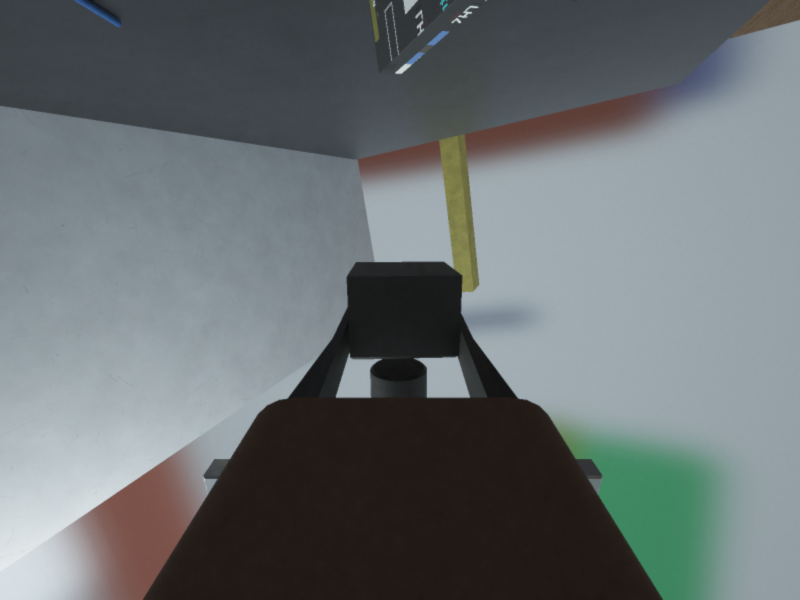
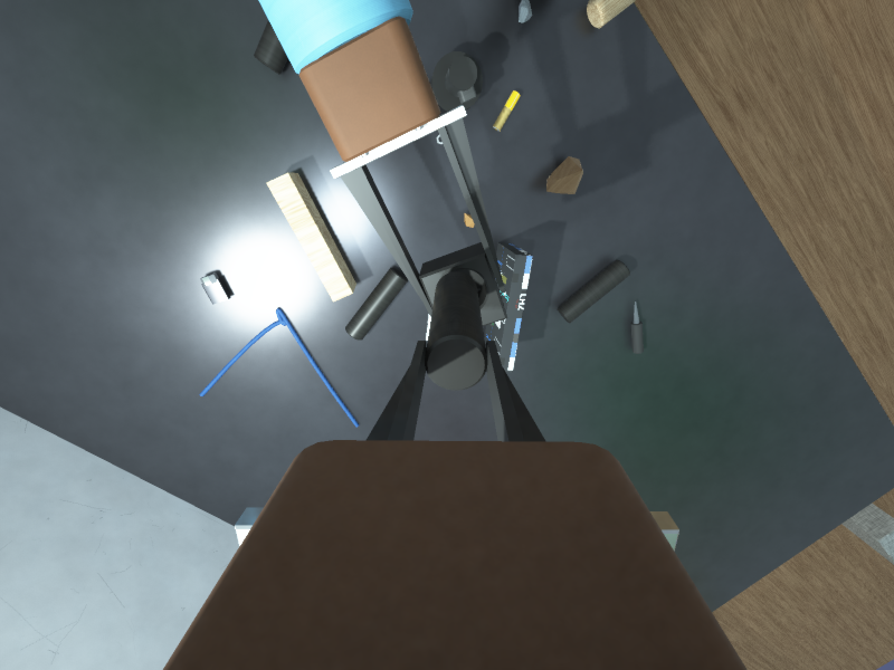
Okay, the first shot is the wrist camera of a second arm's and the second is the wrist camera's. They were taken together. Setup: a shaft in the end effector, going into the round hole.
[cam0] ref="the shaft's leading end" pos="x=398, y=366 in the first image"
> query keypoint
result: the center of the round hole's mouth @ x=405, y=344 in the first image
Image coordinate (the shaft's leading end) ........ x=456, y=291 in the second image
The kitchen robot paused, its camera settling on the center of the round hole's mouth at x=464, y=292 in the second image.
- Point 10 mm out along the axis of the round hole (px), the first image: x=405, y=362
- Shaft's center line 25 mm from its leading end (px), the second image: x=456, y=303
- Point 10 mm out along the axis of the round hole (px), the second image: x=464, y=296
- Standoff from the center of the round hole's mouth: 9.8 mm
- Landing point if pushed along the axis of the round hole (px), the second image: x=456, y=287
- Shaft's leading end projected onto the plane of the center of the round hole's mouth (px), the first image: x=398, y=347
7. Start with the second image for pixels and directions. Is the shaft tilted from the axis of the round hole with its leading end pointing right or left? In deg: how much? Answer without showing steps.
0°
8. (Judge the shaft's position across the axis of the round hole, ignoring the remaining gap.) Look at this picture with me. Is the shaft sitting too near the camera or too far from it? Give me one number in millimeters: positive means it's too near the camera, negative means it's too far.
+3.9 mm
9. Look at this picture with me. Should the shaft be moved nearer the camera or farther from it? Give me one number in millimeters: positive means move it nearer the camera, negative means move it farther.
-3.9 mm
